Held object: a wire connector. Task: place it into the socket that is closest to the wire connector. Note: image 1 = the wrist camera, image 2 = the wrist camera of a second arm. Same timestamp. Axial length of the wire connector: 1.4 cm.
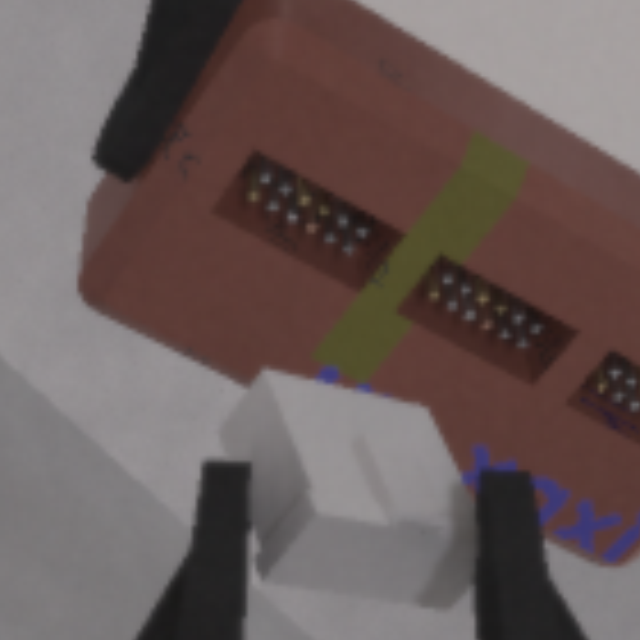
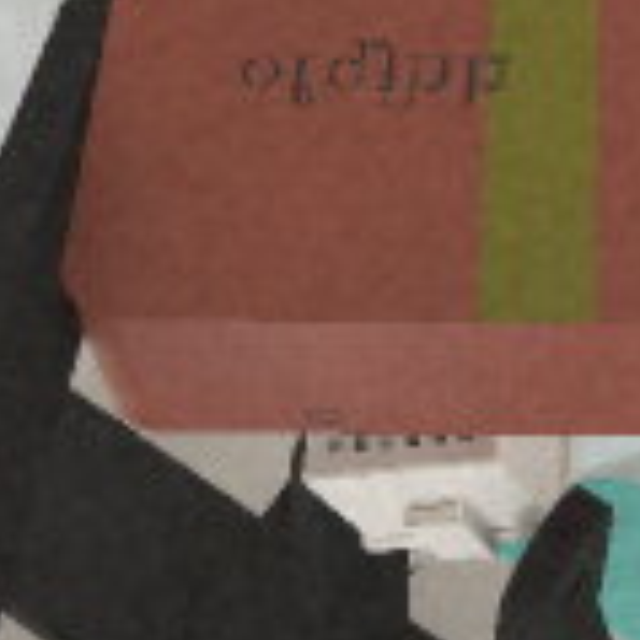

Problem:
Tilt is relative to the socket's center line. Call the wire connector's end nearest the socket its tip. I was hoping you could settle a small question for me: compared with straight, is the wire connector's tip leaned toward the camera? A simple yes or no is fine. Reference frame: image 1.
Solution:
Yes

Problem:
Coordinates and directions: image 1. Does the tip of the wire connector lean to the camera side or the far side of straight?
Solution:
It leans to the camera side, by 13°.

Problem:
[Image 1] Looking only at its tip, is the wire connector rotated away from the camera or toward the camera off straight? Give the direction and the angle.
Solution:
Toward the camera, 13°

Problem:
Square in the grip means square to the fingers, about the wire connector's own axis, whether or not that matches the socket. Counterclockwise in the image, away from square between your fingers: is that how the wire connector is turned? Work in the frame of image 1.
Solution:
No

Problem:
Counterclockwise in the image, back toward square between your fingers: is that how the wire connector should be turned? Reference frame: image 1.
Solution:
Yes

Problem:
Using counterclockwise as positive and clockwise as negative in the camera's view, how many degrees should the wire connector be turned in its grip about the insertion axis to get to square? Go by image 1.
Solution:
+32°

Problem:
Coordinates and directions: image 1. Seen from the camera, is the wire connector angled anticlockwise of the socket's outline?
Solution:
Yes

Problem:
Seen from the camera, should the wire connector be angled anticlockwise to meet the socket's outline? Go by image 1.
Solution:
No

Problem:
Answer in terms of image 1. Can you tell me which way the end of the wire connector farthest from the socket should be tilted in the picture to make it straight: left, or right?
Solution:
Left
